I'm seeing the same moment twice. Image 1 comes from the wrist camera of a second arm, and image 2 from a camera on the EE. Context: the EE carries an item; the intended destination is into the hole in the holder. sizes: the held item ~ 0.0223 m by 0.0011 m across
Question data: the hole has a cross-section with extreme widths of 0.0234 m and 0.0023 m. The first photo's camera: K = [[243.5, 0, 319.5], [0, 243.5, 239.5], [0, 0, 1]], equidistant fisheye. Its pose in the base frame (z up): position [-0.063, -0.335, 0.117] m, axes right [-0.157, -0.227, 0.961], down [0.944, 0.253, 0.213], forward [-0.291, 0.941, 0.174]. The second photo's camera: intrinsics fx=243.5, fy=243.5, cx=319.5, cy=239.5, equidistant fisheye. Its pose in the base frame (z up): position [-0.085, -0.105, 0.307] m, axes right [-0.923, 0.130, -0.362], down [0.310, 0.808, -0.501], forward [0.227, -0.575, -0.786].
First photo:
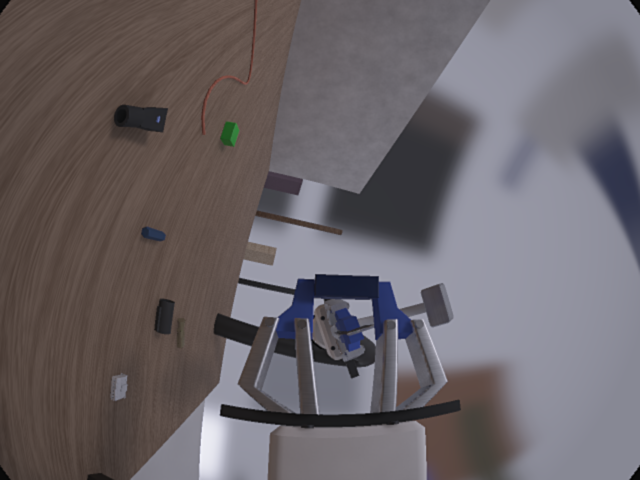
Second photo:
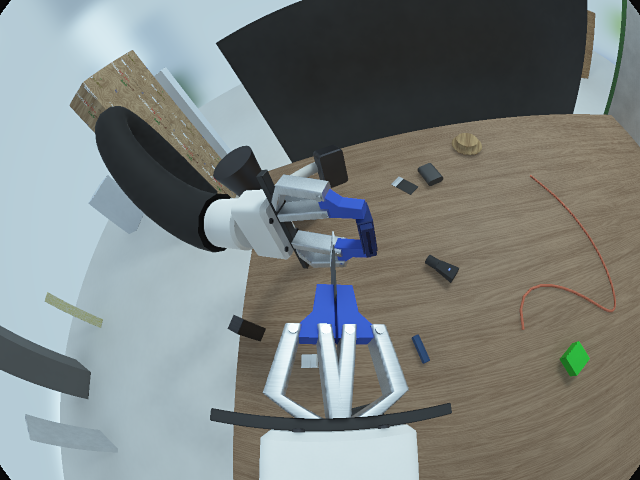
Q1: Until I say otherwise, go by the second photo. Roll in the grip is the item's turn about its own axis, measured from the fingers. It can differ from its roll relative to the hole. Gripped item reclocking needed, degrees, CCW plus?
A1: -3°
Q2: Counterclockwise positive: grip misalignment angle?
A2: +3°
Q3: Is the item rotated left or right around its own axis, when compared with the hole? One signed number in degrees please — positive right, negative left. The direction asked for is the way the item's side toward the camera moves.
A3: 17
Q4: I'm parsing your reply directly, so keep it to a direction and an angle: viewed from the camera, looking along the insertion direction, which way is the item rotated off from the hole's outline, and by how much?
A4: clockwise 17°
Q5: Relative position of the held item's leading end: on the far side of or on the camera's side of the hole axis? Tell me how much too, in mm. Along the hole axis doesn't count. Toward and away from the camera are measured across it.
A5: camera's side, 17.6 mm
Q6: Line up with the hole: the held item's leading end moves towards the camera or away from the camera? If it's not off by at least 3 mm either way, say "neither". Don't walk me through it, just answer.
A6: away
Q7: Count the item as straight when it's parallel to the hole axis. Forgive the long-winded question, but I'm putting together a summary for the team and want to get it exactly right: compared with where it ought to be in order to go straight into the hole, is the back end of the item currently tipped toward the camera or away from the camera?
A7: Away
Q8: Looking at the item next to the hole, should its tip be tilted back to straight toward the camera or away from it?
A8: Its tip should be tilted back away from the camera.
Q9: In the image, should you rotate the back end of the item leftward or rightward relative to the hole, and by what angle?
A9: Rightward, 4°
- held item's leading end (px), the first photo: [366, 329]
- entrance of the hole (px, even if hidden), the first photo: [340, 290]
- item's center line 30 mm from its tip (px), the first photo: [355, 329]
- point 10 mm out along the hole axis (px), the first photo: [339, 292]
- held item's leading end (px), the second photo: [331, 243]
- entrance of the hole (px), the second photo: [369, 243]
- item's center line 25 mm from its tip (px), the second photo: [333, 277]
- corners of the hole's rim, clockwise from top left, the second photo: [365, 232], [369, 231], [373, 254], [370, 254]
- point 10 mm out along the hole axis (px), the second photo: [372, 254]
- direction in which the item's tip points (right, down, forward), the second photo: [0.00, -0.75, 0.67]
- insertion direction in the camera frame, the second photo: [-0.06, -0.70, 0.71]
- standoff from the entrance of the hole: 9.7 mm
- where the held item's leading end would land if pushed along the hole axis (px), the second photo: [330, 233]
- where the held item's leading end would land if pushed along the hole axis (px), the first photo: [370, 330]
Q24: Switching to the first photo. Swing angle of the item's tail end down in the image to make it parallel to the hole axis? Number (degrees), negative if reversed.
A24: -4
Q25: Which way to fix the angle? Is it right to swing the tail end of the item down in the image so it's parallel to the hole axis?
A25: no
